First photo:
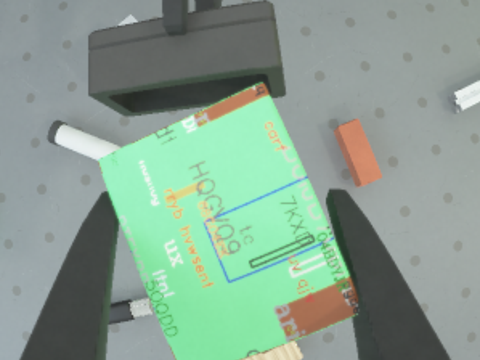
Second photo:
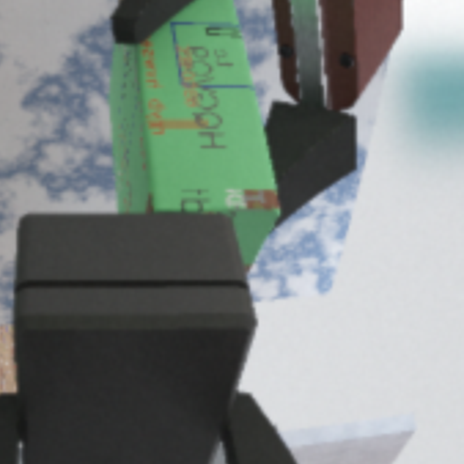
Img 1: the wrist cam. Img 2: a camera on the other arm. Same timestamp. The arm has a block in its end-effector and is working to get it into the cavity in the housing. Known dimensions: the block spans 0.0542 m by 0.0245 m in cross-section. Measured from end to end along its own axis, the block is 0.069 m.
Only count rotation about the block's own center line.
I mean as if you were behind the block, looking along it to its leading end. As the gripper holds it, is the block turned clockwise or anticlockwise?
anticlockwise
